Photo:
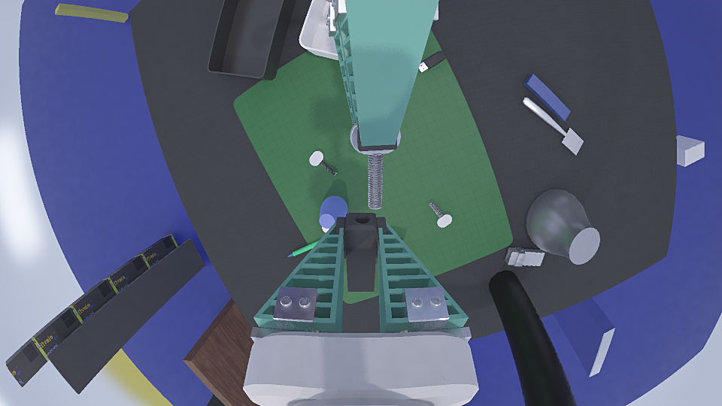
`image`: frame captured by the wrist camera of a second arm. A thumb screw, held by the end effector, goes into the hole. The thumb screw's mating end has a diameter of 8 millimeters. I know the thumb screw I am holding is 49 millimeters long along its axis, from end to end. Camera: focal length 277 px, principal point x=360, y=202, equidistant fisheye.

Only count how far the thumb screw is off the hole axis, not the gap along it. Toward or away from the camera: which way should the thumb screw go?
Away from the camera
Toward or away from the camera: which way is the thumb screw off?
Toward the camera
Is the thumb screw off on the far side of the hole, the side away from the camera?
No
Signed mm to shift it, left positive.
7.0 mm
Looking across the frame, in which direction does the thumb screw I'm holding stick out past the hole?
To the right.
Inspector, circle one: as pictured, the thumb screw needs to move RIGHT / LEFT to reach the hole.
Left
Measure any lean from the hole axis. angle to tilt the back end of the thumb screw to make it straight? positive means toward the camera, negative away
+6°
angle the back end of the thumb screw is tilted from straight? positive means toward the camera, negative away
-6°
